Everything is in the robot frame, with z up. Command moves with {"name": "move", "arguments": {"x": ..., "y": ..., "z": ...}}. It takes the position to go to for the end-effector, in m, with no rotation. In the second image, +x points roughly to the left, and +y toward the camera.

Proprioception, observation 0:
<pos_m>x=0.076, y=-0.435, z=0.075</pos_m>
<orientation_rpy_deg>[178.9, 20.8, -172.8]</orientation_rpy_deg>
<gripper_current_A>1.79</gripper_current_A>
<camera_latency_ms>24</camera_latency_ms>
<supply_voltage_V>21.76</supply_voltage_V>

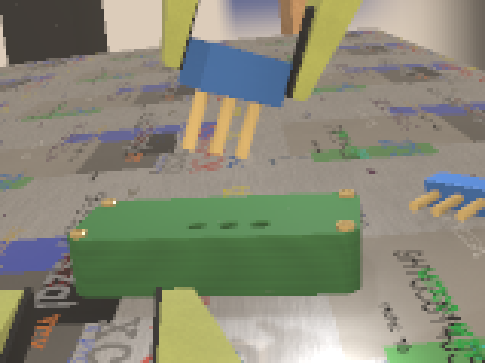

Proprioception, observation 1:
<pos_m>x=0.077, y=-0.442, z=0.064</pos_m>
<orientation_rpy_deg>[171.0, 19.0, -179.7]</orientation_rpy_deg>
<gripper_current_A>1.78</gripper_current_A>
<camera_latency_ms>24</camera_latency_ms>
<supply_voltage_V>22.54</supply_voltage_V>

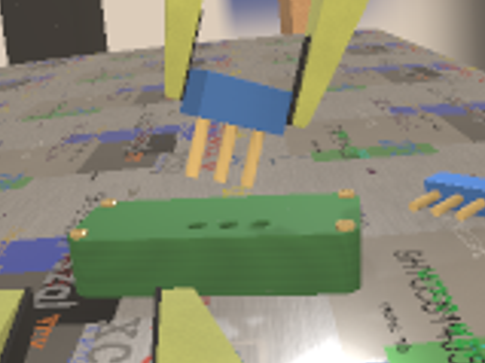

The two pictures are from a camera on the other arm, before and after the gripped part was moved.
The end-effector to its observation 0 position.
{"name": "move", "arguments": {"x": 0.076, "y": -0.435, "z": 0.075}}
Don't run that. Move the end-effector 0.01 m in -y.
{"name": "move", "arguments": {"x": 0.077, "y": -0.452, "z": 0.064}}
